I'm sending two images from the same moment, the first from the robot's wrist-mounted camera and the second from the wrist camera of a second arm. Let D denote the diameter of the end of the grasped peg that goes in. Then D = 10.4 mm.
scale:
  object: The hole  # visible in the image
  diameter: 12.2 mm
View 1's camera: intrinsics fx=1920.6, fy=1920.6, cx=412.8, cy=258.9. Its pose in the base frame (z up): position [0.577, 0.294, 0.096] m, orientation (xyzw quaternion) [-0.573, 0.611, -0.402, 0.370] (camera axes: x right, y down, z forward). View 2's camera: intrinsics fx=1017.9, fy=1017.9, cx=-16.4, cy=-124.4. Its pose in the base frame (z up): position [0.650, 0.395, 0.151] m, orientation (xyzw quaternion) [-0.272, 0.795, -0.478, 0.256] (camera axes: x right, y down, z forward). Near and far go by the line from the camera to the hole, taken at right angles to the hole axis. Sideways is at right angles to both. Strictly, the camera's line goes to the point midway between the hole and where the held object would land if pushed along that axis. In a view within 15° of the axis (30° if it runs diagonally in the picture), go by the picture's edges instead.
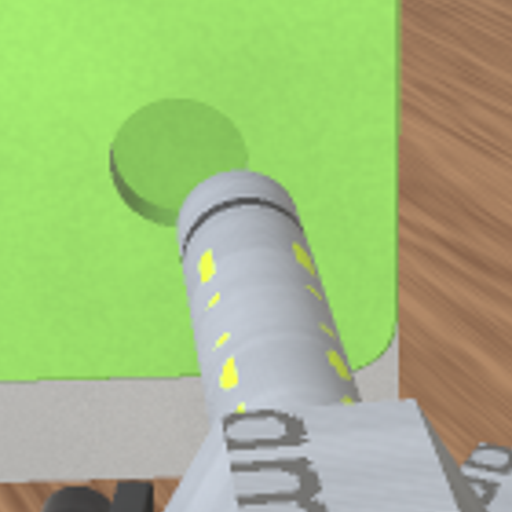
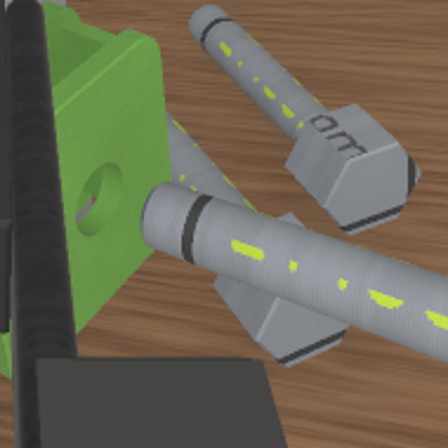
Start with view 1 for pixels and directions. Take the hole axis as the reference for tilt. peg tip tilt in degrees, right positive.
-6
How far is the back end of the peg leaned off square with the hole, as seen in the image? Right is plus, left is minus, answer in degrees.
6°
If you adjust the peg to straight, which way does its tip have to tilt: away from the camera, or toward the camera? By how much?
Toward the camera, 2 degrees
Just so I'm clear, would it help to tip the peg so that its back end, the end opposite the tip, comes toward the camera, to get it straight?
No
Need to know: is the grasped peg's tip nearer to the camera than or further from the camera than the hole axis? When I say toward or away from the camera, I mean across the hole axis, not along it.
further
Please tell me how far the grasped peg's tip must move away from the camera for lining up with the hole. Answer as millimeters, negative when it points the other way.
-2.6
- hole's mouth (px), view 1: (179, 163)
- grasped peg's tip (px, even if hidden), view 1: (237, 223)
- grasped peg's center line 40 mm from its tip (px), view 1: (291, 437)
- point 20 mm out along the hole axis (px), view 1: (169, 255)
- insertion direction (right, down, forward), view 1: [-0.07, -0.40, 0.91]
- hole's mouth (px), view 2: (99, 199)
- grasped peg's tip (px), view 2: (153, 211)
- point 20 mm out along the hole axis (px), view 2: (209, 254)
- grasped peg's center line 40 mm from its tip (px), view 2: (417, 308)
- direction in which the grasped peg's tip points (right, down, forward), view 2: [-0.78, -0.12, 0.61]
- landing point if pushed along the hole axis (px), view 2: (120, 195)
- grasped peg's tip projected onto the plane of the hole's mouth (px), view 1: (238, 195)
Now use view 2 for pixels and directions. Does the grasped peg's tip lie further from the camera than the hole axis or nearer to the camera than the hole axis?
further
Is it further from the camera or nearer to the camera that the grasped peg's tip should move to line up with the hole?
nearer
